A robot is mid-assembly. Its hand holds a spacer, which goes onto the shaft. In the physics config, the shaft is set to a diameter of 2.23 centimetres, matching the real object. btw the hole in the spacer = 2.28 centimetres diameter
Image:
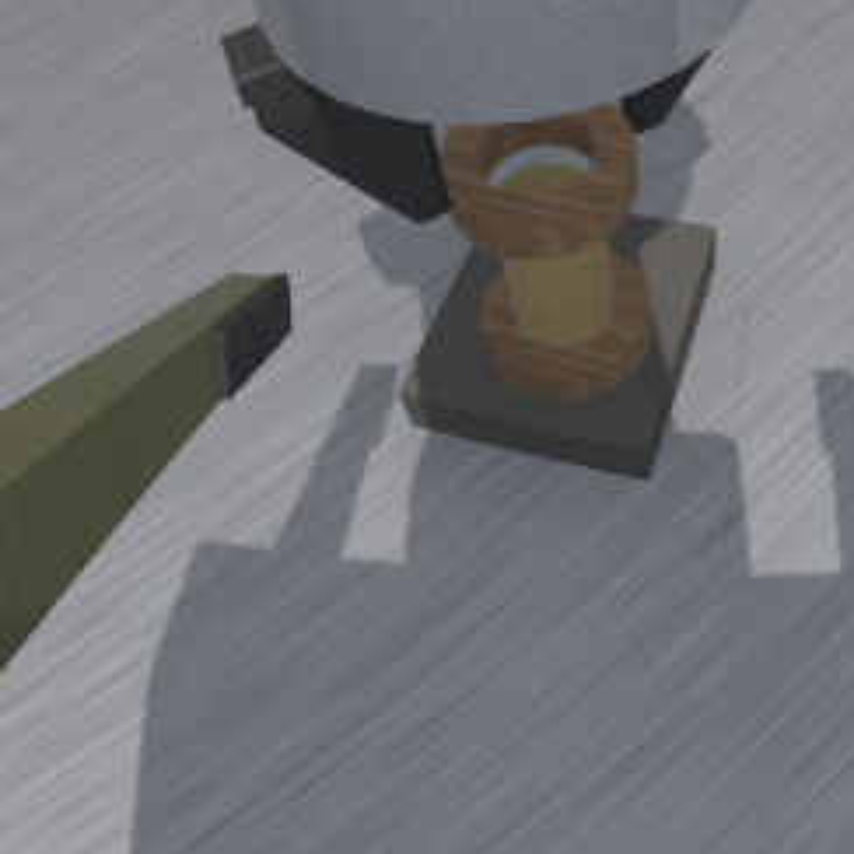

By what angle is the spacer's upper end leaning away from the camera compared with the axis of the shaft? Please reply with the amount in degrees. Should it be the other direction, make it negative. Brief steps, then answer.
Lower end at [542, 186]
10 mm back along its center line: [535, 150]
If it were straight, that would be at [535, 149]
The difference has a component of 0.9 px toward the camera
At about 3.55 px/mm, that's 0.9 / 3.55 = 0.3 mm
Its upper end leans asin(0.3 / 10) = 2° that way, so its lower end points away from the camera
Answer: -2

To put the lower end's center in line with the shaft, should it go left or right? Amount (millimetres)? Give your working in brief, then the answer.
Lower end at [542, 186], shaft at [545, 203]
Gap along the axis ≈ 4.7 mm
Pushed straight on, it lands at [545, 202]
Its miss has a component of 0.3 px left
Scale that way ≈ 5.01 px/mm
Offset = 0.3 / 5.01 = 0.1 mm
Answer: right, 0.1 mm

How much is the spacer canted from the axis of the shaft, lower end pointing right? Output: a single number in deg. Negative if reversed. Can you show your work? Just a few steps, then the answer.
Lower end at [542, 186]
10 mm back along its center line: [535, 150]
If it were straight, that would be at [535, 149]
The difference has a component of 0.1 px right
At about 5.26 px/mm, that's 0.1 / 5.26 = 0.0 mm
Its upper end leans asin(0.0 / 10) = 0° that way
Answer: 0
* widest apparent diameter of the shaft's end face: 111 px
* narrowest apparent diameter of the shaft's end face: 79 px
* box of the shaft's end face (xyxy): [490, 164, 600, 244]
